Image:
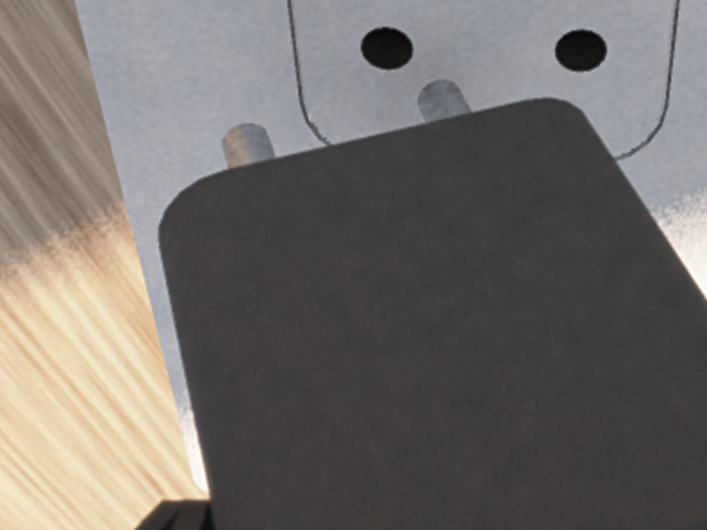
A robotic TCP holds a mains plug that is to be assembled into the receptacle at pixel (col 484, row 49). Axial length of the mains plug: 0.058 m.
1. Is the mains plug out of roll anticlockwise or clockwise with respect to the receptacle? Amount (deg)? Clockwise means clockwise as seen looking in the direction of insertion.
1° anticlockwise

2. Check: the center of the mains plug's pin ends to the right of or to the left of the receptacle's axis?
left

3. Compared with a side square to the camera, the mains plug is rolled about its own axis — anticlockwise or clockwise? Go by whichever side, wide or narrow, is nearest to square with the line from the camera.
clockwise

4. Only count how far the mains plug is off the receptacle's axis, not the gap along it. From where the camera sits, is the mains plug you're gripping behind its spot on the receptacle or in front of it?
Behind
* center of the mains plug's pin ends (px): (343, 116)
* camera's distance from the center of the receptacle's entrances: 12.0 cm
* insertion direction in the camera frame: [-0.01, -0.61, 0.79]
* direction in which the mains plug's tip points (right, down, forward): [-0.36, -0.58, 0.73]
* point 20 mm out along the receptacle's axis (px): (478, 185)
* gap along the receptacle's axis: 5.2 mm
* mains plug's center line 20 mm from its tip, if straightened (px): (315, 264)
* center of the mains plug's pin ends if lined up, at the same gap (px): (482, 81)
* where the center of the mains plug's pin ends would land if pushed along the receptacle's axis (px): (349, 83)
